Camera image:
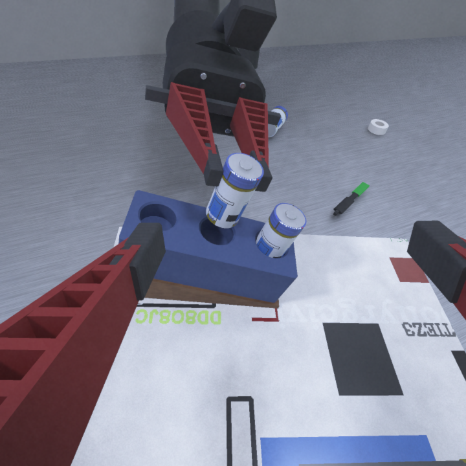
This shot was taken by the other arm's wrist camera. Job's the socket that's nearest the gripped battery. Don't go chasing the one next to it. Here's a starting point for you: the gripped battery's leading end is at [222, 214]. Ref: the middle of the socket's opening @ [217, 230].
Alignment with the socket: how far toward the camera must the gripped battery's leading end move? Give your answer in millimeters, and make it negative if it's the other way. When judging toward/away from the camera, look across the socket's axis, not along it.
5.2

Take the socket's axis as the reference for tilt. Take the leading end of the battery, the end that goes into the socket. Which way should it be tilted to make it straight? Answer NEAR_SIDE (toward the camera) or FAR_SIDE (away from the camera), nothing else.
NEAR_SIDE

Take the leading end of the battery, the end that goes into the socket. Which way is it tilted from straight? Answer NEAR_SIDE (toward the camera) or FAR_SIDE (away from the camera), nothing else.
FAR_SIDE

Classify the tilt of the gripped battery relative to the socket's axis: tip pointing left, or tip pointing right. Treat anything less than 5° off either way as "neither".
neither

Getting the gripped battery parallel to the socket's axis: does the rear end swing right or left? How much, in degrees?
left, 1°

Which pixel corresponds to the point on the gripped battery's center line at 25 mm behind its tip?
[232, 192]

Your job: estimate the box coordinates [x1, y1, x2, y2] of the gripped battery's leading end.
[205, 202, 238, 228]

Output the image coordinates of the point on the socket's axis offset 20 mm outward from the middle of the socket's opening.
[225, 212]

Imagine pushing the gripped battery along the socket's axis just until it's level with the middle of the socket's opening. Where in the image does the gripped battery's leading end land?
[217, 225]

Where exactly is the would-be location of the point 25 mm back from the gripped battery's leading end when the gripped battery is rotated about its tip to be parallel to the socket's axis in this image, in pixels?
[232, 191]

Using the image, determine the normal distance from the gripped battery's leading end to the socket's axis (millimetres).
5.3 mm
